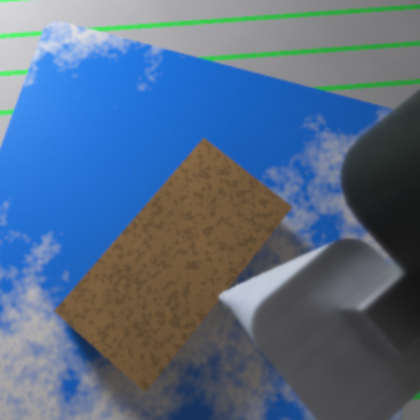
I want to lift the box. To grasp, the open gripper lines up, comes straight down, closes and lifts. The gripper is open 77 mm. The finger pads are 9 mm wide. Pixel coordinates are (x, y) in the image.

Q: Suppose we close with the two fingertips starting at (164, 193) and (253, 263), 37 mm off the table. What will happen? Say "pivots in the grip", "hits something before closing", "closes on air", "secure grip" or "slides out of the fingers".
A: closes on air
